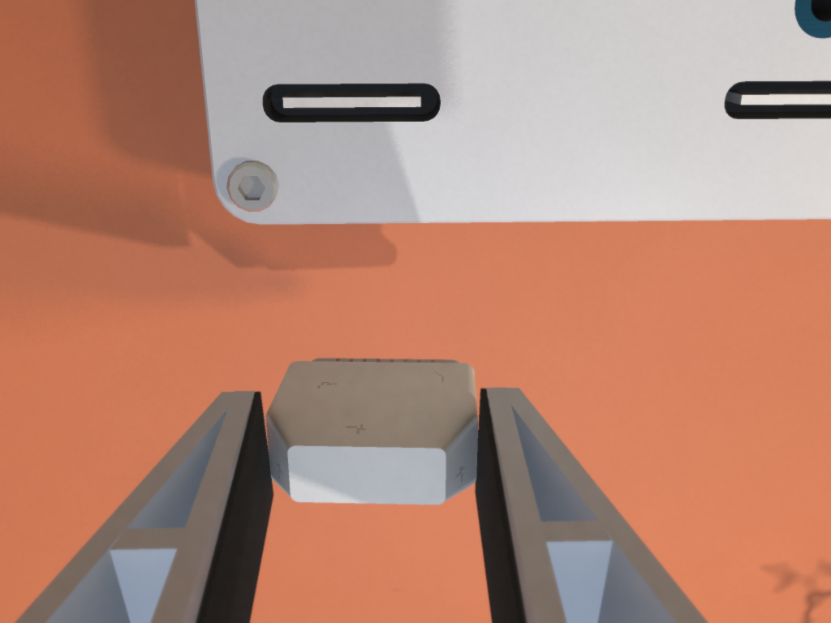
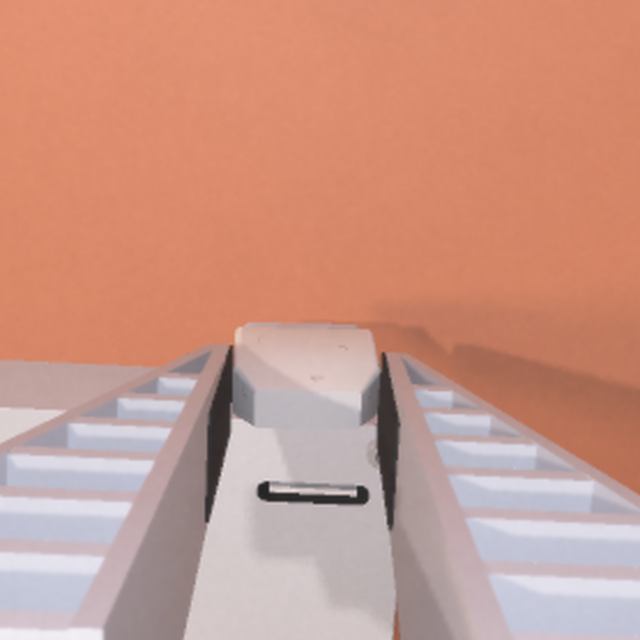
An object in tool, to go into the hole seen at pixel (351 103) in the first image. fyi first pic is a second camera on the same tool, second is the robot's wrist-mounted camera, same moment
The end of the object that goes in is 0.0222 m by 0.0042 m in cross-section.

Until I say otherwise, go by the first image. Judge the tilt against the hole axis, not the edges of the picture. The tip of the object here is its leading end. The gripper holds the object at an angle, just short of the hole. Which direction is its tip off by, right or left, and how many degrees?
Right, 4 degrees
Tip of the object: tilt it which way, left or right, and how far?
4° to the left
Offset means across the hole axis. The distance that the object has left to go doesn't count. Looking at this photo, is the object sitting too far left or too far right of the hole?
It's sitting too far right.
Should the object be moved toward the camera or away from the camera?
toward the camera
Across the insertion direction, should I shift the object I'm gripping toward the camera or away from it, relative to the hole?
I should shift it toward the camera.
